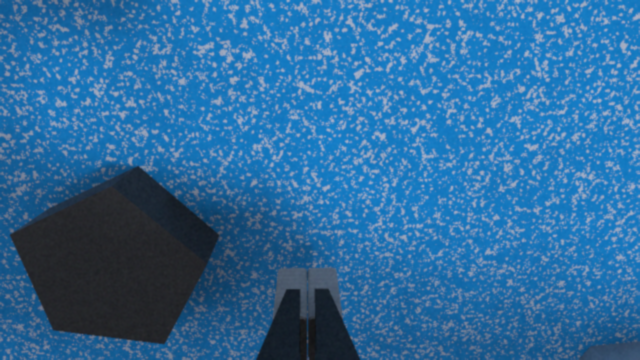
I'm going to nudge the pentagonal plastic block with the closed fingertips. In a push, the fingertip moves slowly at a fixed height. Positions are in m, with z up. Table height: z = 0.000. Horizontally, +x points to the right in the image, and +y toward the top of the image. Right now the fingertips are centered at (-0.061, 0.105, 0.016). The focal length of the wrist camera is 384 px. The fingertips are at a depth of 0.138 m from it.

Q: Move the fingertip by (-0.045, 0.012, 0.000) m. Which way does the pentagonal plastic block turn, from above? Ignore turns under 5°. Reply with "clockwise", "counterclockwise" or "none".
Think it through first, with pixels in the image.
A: The push goes from (307, 288) to (176, 262).
In the image, it goes mostly left.
The center of mass is at (123, 259). Projected to the push's height, it's at (116, 268).
The push's line passes above the center of mass.
Pushing left, above the center of mass, turns it counterclockwise.
Answer: counterclockwise

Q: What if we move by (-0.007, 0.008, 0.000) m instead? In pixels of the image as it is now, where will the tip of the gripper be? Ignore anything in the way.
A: (287, 269)

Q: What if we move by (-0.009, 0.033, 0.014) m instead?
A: (277, 221)

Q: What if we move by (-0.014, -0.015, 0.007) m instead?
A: (267, 336)
